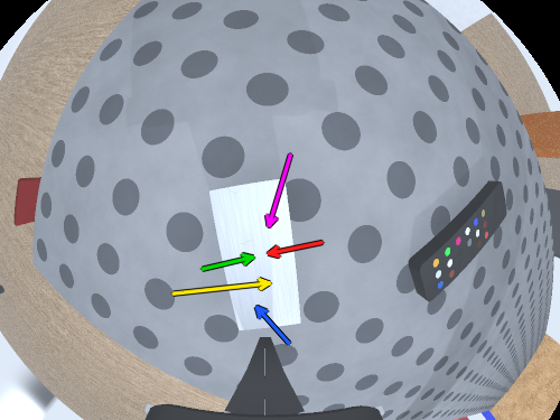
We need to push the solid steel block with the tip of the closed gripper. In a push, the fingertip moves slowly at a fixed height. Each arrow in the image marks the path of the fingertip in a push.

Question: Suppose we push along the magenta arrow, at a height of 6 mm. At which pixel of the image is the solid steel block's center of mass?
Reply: [259, 258]

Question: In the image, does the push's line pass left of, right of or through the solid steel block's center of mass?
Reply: Through it

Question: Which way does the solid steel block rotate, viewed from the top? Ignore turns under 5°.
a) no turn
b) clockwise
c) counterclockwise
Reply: a
